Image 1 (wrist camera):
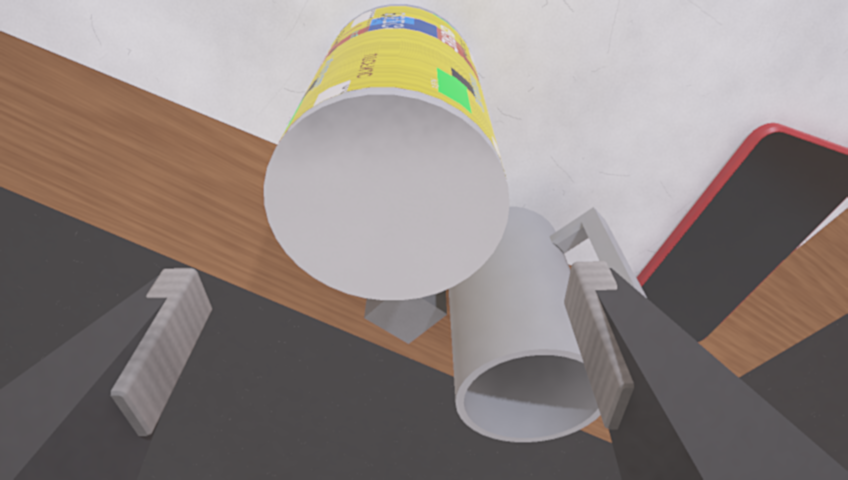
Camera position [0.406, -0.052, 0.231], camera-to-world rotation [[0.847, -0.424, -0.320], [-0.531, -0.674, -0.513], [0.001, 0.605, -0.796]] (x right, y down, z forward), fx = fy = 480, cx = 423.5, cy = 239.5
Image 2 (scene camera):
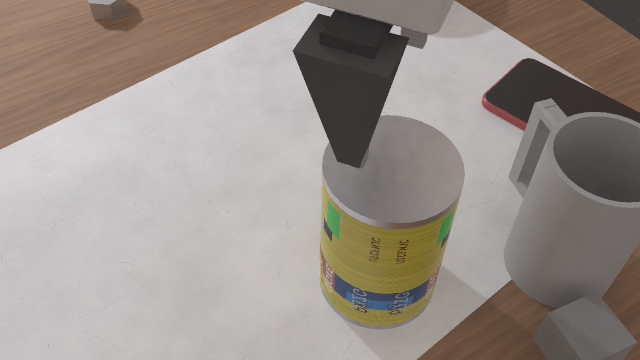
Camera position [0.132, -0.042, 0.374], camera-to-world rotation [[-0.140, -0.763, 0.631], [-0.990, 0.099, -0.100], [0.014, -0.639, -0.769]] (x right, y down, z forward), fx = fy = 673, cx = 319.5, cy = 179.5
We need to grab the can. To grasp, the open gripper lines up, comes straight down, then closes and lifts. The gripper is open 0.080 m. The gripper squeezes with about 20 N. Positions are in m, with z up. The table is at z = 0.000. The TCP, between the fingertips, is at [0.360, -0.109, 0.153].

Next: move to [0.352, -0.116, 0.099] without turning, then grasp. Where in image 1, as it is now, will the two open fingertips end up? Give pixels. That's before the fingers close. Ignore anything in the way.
[265, 196] and [511, 191]

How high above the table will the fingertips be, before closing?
0.099 m

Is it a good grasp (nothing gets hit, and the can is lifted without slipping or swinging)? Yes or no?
Yes
